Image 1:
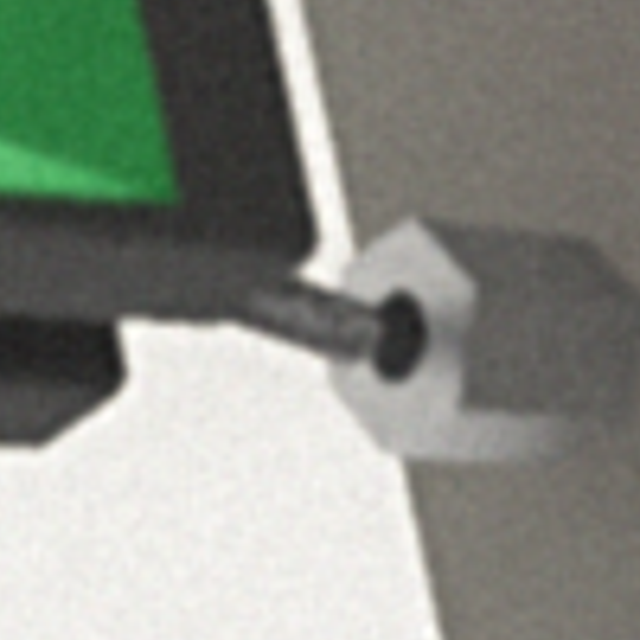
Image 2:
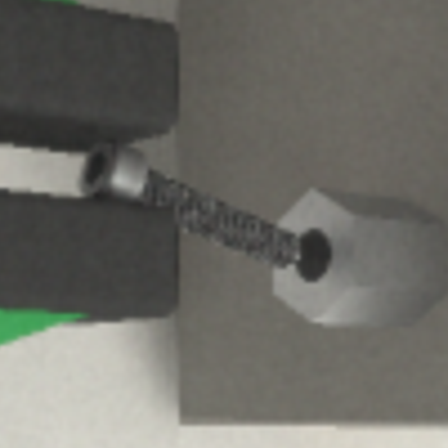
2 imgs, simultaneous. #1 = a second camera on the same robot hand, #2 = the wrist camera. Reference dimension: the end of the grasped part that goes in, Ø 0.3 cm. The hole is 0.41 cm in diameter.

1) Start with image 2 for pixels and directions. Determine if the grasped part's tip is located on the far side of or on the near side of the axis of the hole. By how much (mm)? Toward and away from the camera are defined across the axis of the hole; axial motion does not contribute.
0 mm
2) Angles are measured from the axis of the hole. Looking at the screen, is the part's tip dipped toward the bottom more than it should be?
Yes
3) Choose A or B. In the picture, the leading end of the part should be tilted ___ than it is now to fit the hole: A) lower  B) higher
B
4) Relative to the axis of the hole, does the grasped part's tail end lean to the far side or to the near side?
Far side
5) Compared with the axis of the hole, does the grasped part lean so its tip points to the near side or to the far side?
Near side
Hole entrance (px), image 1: (396, 337)
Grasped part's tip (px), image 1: (353, 333)
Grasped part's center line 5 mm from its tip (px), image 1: (281, 306)
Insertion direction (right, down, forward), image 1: [0.80, 0.00, 0.60]
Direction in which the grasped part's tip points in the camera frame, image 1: [0.63, 0.13, 0.77]
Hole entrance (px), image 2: (312, 255)
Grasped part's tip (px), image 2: (288, 252)
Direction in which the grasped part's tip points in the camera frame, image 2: [0.80, 0.27, 0.53]
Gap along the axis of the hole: 2 mm
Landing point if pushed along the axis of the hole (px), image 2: (312, 254)
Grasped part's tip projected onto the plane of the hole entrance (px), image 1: (397, 337)
